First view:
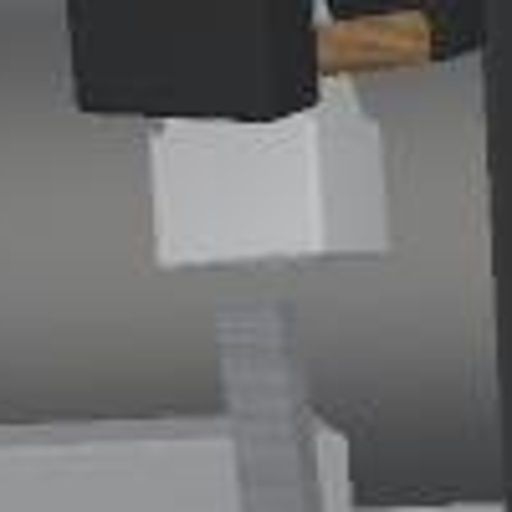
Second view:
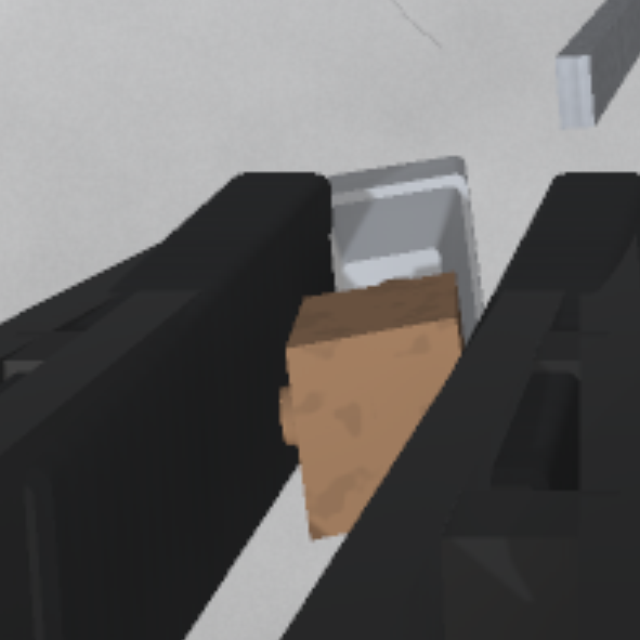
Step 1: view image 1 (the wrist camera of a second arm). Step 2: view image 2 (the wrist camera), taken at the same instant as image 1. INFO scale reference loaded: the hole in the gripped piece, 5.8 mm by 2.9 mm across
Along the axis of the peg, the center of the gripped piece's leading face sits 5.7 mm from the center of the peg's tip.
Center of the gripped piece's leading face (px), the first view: [273, 262]
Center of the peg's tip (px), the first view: [254, 299]
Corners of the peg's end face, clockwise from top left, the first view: [213, 302], [232, 293], [296, 295], [278, 304]
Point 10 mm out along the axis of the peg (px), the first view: [237, 161]
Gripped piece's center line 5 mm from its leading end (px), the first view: [267, 186]
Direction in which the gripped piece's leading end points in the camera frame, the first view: [0.06, 1.00, -0.08]
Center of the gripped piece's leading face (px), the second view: [405, 252]
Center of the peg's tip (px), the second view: [574, 92]
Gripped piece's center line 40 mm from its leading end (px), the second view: [384, 427]
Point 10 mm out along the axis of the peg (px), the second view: [550, 125]
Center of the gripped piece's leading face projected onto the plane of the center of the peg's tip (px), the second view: [426, 228]
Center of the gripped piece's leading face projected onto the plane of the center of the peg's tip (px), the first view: [283, 346]
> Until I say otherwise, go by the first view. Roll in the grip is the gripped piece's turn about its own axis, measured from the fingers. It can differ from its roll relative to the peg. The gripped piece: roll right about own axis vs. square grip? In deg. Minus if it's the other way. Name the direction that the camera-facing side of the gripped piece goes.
+7
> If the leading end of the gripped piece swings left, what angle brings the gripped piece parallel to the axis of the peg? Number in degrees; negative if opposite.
-3
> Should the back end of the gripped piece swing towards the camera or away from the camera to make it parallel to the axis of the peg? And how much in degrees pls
Towards, 15°
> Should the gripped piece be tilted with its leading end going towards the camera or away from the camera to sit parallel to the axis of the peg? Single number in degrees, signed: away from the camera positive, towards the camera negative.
+15
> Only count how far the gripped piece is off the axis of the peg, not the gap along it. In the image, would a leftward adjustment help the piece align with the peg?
Yes
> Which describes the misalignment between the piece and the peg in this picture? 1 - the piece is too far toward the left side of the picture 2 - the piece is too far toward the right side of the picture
2
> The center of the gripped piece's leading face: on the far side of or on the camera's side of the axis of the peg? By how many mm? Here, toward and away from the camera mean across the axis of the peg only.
Camera's side, 15 mm
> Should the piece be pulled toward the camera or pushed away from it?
pushed
